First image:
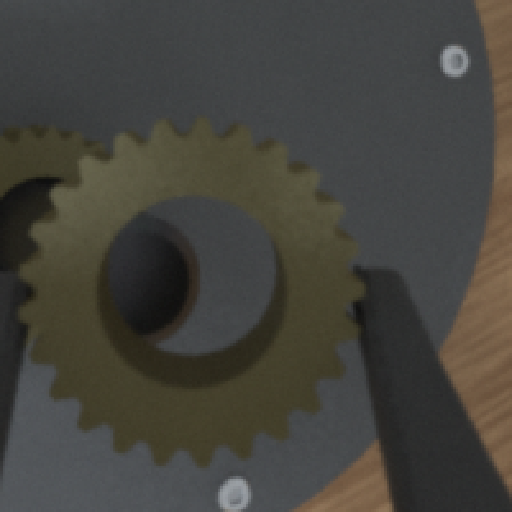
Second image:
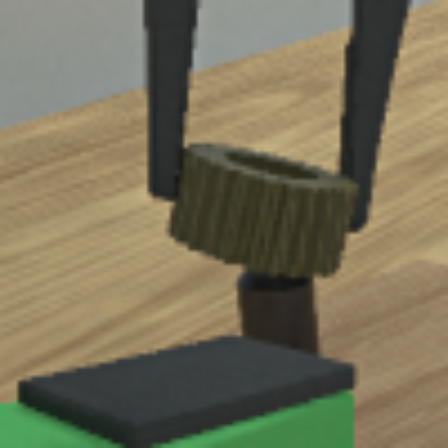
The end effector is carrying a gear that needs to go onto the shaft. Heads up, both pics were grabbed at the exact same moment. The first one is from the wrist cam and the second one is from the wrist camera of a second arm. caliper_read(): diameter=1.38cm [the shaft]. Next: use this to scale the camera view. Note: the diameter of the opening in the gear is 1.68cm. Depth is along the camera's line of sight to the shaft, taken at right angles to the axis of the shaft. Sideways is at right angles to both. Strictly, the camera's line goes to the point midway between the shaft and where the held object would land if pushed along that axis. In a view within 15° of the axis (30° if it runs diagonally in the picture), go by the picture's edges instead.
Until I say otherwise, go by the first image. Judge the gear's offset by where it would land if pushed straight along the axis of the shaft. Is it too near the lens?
No
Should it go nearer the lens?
Yes
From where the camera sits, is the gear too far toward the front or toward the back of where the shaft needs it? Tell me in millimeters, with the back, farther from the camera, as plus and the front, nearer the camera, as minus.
+3 mm
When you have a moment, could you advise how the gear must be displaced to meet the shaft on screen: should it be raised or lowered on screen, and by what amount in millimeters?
Lowered, 3 mm
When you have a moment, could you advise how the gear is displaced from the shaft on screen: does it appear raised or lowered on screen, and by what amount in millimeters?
Raised, 3 mm
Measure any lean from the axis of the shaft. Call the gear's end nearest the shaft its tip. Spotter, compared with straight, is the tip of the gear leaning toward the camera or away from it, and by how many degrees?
Away from the camera, 16°
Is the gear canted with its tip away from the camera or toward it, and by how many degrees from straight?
Tip away from the camera, 16°
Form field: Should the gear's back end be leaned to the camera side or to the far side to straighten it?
The back end should be leaned 16° to the far side.
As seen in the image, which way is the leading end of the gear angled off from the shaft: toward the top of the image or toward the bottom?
top
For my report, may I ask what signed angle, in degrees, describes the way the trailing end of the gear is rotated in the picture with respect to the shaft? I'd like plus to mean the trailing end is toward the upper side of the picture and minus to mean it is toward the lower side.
-8°
